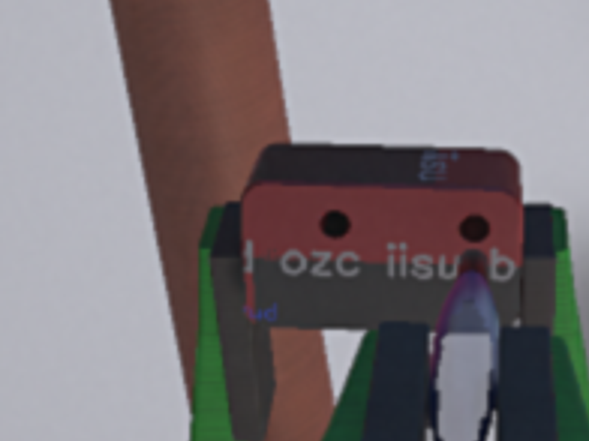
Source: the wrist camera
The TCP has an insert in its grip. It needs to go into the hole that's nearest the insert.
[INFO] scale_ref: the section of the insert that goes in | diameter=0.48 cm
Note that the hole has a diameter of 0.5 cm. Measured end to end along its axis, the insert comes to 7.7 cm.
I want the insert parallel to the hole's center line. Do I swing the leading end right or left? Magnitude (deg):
1° left
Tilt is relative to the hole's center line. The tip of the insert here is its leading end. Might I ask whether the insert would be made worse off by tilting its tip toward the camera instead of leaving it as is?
No
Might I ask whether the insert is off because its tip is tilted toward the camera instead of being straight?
No
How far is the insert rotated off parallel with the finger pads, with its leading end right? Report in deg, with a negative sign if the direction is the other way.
1
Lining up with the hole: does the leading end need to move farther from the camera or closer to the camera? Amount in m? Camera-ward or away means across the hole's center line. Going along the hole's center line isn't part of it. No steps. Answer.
0.0019 m closer
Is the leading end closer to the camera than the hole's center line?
no
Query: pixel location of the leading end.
(473, 263)
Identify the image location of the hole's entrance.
(474, 228)
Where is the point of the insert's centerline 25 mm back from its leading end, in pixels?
(469, 311)
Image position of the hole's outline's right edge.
(490, 229)
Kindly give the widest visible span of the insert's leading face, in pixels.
31
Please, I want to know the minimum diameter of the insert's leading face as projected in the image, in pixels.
30
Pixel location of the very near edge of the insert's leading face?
(473, 247)
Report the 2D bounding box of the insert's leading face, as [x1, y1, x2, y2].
[457, 247, 488, 278]
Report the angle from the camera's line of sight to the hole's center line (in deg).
26
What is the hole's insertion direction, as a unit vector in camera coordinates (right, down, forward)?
[0.02, -0.33, 0.94]
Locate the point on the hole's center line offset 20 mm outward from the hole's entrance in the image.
(472, 290)
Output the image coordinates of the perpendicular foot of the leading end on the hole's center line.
(473, 251)
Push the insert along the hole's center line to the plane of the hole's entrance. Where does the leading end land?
(473, 239)
